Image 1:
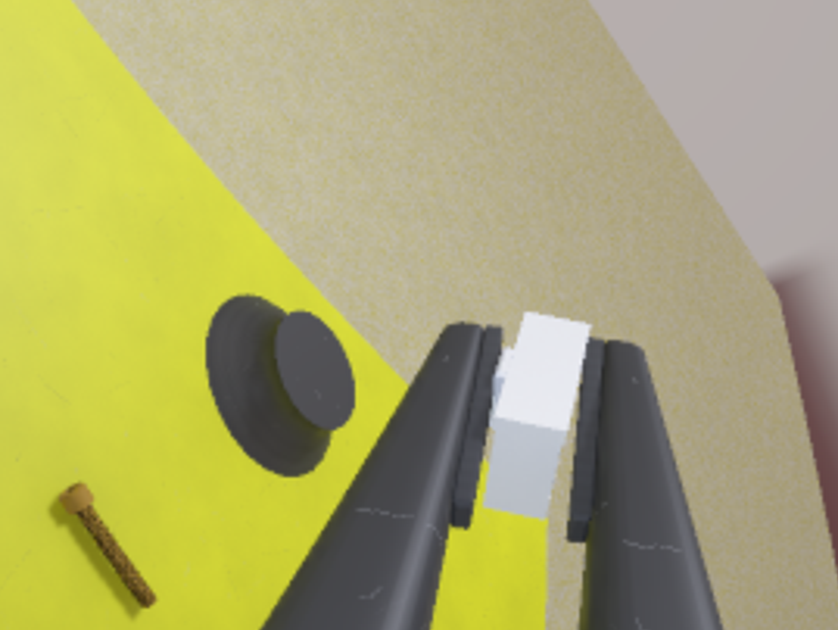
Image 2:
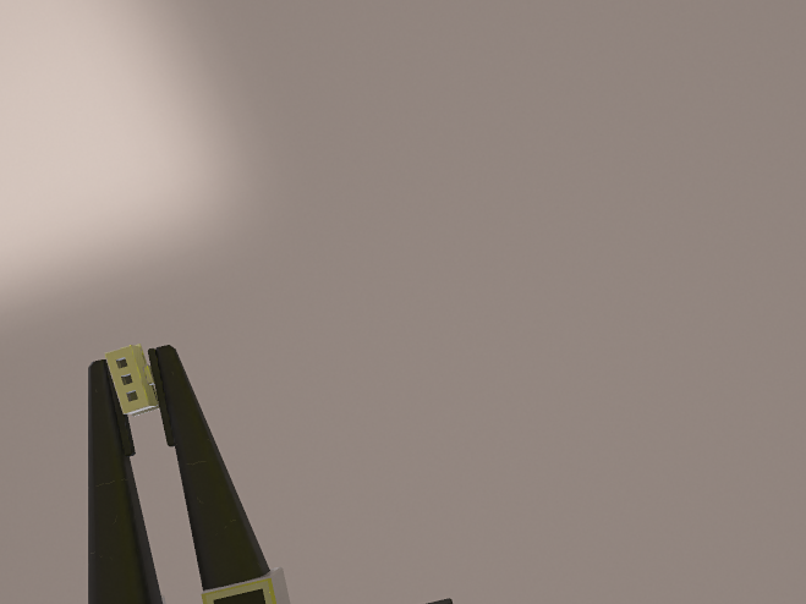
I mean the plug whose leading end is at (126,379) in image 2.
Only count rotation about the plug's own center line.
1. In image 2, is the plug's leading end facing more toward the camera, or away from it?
toward

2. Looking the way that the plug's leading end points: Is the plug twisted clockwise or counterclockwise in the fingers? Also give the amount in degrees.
5° clockwise
